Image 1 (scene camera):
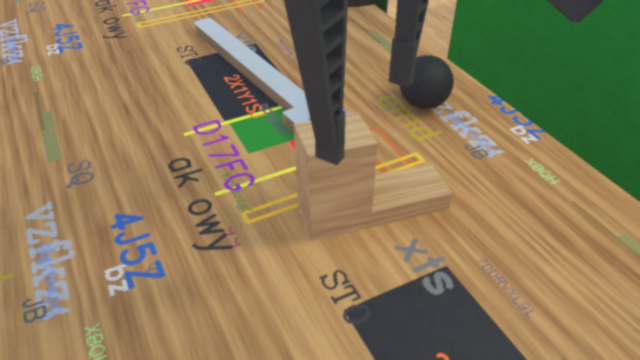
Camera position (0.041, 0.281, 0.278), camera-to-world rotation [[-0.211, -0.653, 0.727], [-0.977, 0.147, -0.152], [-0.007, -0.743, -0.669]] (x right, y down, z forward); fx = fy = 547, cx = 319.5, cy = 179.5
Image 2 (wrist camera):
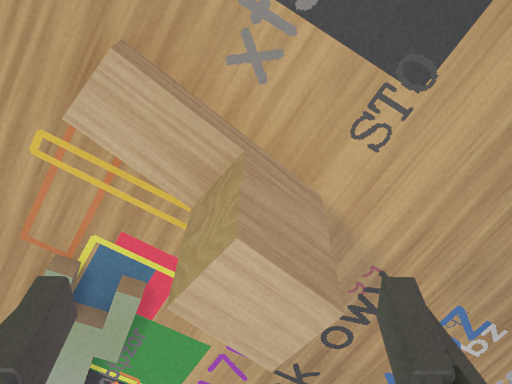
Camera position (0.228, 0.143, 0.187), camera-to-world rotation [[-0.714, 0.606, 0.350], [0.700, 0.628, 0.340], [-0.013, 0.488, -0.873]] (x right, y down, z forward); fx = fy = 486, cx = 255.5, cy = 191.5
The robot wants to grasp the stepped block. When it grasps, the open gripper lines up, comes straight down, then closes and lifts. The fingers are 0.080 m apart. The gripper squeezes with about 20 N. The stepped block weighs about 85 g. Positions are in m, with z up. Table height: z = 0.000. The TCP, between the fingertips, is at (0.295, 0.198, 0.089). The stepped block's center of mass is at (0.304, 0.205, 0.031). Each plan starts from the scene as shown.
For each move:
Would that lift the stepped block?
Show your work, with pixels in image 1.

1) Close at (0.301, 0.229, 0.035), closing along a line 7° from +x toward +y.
Open fingertips: (296, 149) and (336, 226)
Their height above the table: 0.035 m
Way in: clear.
The fingers overlap it by 0.039 m from their tips.
Width at the pads: 0.034 m
Once gripped, the pads press on it head-on.
Weight: about 85 g
Center of mass: (350, 181), 0.025 m horizontally from the middle of where it's gripped
The pads can hold that.
Answer: Yes

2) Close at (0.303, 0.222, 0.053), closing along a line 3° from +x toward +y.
Open fingertips: (310, 125) and (344, 203)
Their height above the table: 0.053 m
Way in: clear.
The fingers overlap it by 0.022 m from their tips.
Width at the pads: 0.034 m
Once gripped, the pads press on it head-on.
Weight: about 85 g
Center of mass: (350, 181), 0.017 m horizontally from the middle of where it's gripped
The pads can hold that.
Answer: Yes
